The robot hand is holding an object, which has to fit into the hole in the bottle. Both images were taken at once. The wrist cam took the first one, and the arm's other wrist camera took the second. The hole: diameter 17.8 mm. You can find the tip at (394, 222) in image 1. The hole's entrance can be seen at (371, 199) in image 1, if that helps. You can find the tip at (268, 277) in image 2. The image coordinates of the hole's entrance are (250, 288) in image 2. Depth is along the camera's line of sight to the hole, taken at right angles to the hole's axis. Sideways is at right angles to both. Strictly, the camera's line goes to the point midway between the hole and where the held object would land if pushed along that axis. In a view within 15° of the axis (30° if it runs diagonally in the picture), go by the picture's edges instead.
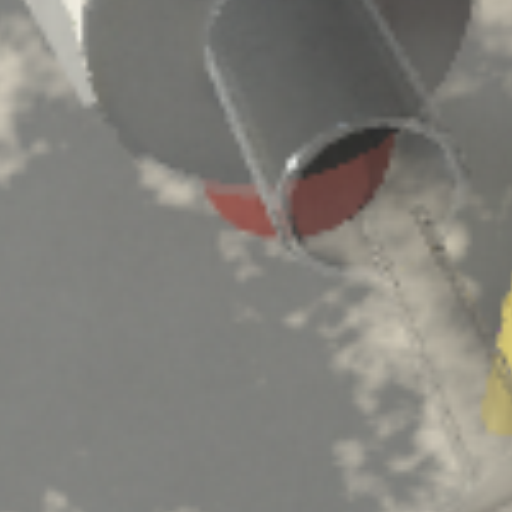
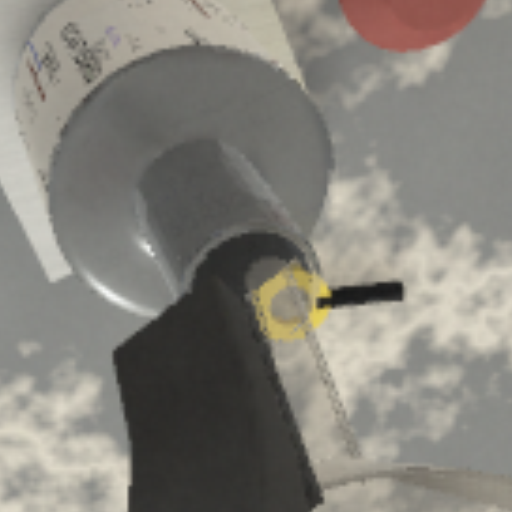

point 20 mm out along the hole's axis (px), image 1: (427, 311)
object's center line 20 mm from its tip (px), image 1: (439, 317)
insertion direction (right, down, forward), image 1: [-0.11, -0.58, 0.80]
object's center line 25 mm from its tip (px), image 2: (298, 371)
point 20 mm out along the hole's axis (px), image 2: (289, 351)
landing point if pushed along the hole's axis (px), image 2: (266, 273)
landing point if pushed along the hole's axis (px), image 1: (391, 214)

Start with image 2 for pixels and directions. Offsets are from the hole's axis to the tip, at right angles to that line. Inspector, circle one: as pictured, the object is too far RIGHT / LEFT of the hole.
Right

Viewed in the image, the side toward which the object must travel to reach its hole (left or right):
Left

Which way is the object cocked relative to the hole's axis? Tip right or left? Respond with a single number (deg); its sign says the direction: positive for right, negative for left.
+6

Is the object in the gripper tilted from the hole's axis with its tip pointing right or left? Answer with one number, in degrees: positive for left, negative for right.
-6

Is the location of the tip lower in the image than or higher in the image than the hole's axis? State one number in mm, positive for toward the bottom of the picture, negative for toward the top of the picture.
-2.3

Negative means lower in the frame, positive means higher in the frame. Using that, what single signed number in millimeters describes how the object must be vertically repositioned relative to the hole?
-2.3 mm

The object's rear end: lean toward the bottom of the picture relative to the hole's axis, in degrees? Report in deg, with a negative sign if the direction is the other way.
+4

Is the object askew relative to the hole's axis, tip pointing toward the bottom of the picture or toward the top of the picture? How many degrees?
4 degrees up

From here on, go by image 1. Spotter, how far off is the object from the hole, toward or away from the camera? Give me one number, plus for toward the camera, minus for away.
-2.9 mm

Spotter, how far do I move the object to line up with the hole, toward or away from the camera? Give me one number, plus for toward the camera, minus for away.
+2.9 mm

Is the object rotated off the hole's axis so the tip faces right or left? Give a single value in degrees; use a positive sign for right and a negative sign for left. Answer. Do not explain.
+1
